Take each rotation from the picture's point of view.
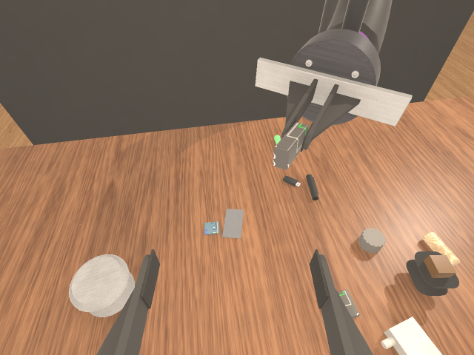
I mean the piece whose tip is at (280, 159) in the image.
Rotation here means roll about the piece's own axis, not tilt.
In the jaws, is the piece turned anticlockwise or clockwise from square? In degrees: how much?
anticlockwise, 8 deg
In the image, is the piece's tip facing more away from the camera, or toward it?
toward
